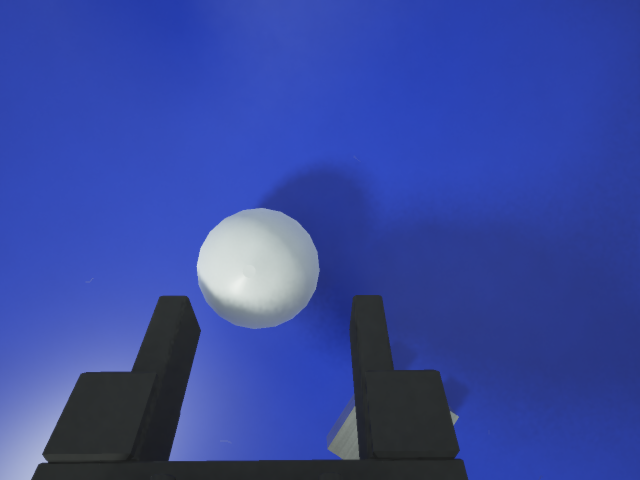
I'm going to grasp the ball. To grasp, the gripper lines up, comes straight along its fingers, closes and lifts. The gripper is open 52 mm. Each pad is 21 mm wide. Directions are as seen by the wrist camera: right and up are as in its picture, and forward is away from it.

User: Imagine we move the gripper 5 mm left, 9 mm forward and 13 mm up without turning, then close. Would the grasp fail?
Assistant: No.

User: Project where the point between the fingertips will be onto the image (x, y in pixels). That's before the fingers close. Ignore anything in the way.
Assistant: (262, 273)

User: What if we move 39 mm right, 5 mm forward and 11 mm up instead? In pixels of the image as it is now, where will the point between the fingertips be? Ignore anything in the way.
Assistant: (385, 280)

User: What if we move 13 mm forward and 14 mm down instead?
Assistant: (277, 343)

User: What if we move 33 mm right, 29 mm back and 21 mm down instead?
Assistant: (388, 415)

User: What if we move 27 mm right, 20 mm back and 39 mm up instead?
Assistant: (361, 190)
